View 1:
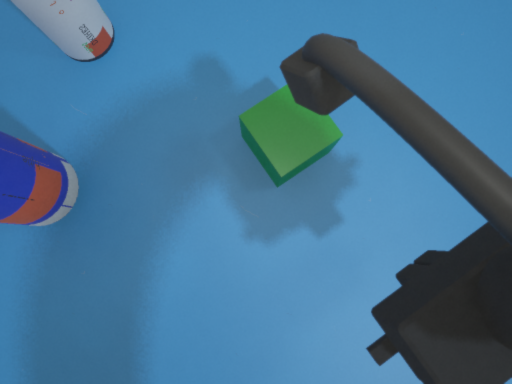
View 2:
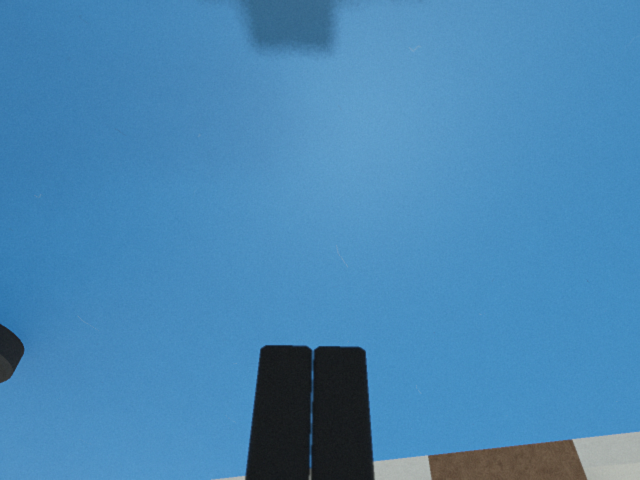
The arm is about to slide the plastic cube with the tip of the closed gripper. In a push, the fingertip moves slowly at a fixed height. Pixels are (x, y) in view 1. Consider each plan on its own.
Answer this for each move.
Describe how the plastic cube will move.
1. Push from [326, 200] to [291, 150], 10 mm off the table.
It slides along with almost no turn.
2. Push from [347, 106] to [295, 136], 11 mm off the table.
It slides along with almost no turn.
